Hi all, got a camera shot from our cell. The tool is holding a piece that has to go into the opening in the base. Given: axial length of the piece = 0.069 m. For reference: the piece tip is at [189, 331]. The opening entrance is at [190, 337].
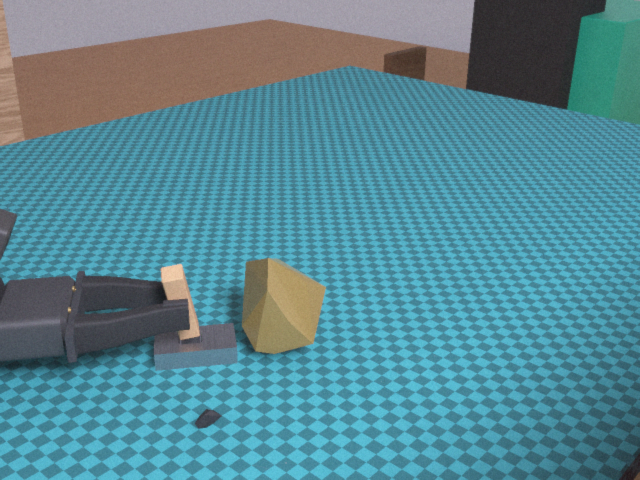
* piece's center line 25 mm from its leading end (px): [183, 311]
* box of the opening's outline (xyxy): [178, 330, 201, 344]
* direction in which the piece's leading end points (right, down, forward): [0.07, 0.72, 0.69]
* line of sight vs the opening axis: 58°
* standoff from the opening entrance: 6 mm
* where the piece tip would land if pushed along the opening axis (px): [189, 337]
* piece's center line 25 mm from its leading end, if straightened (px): [187, 304]
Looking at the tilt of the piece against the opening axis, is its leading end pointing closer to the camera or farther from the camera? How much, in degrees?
17° farther
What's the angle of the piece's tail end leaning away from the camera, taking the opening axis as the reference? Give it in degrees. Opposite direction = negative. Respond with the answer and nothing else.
-17
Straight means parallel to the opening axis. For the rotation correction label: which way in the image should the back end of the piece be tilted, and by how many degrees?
Right, 8°
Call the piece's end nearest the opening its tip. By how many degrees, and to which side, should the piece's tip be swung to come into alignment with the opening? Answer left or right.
8 degrees, left
